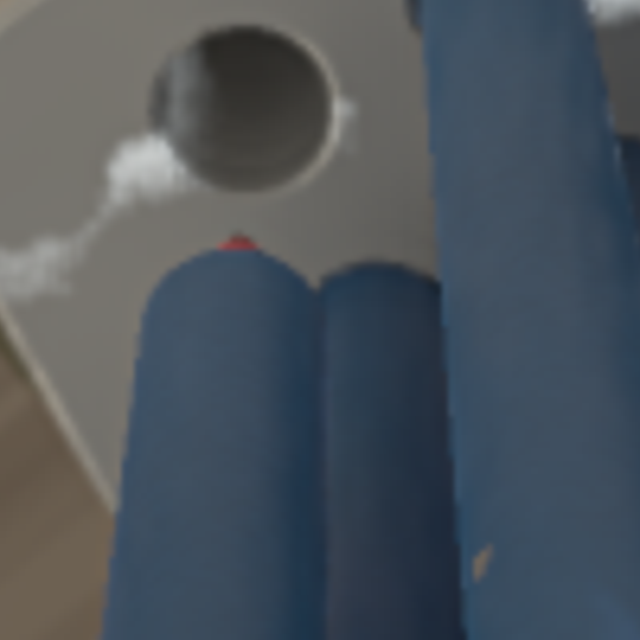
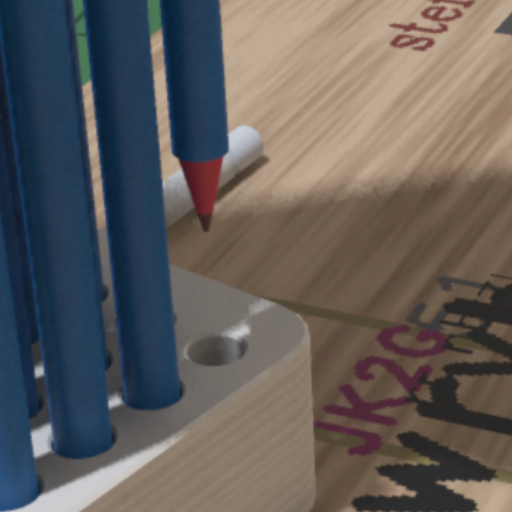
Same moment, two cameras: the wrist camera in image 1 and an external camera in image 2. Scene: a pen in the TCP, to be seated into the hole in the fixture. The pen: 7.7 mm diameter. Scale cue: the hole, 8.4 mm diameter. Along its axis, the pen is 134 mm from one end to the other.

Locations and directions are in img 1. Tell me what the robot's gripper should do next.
It's lined up and straight, so slide it straight in.
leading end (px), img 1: [239, 242]
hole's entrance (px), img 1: [245, 112]
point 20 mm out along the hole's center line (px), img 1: [236, 244]
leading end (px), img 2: [206, 230]
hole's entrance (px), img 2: [215, 348]
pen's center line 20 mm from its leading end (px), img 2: [196, 97]
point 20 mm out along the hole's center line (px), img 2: [207, 226]
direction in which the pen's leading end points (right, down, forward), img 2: [-0.01, 0.86, 0.51]
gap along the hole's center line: 19 mm
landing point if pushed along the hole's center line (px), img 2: [214, 348]
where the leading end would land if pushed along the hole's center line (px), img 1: [248, 115]
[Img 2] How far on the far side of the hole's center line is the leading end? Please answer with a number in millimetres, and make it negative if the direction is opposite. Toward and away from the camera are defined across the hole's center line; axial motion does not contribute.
0
